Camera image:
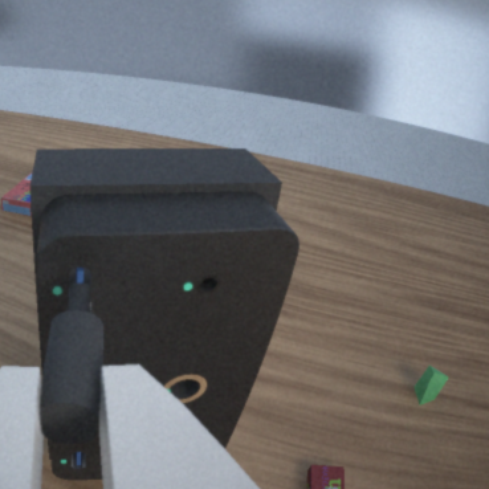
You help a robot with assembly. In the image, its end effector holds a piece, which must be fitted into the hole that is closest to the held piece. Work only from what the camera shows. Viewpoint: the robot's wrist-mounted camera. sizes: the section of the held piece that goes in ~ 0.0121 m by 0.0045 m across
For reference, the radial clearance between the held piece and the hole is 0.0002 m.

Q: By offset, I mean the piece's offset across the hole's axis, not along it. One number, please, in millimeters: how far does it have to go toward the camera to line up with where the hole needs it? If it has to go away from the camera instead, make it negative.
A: -2.2 mm
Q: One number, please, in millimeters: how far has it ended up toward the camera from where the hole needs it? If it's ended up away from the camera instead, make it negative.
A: +2.2 mm
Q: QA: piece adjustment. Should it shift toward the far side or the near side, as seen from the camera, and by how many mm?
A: Far side, 2.2 mm
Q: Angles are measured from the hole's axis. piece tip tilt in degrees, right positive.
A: 5.5
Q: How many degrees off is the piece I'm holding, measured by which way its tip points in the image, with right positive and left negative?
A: 5.5°
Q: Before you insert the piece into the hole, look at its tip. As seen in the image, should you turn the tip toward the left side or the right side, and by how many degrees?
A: The left side, 5.5 degrees
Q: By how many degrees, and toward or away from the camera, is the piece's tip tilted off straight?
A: 3.2 degrees, toward the camera.
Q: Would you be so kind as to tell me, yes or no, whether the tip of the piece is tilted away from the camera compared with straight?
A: No
